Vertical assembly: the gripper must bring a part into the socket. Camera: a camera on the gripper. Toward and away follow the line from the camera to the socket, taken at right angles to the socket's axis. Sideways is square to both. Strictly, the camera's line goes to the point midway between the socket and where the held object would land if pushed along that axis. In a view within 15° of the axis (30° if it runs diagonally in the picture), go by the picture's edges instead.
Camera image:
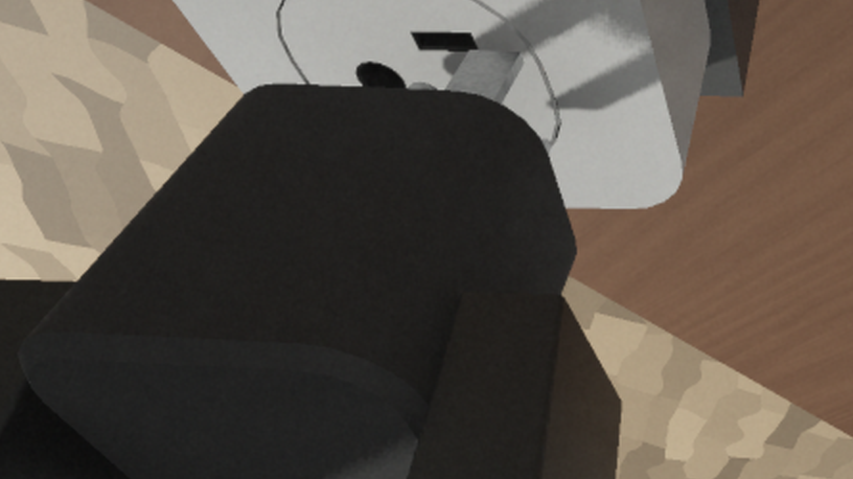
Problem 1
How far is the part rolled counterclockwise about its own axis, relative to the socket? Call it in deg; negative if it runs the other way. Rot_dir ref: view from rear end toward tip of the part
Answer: -1
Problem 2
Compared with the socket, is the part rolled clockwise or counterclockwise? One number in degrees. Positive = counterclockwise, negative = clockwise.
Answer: -1
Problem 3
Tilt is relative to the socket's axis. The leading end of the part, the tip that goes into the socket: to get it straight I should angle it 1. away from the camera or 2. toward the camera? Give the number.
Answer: 2
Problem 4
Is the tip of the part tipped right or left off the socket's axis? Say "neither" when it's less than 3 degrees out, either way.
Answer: Right
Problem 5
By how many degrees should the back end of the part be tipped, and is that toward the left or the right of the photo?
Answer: 5°, toward the right.
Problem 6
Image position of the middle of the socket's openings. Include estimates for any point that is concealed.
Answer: x=426, y=81
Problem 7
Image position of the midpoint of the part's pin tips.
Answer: x=473, y=98
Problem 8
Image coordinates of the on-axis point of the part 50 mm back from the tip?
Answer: x=290, y=405
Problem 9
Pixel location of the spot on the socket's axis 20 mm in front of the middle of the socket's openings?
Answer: x=374, y=195
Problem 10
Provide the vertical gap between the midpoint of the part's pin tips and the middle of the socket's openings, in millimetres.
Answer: 2.8 mm
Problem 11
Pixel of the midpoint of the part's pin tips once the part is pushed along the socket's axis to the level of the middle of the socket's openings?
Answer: x=479, y=83
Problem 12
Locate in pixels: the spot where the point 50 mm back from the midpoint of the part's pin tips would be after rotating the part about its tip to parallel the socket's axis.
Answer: x=333, y=443
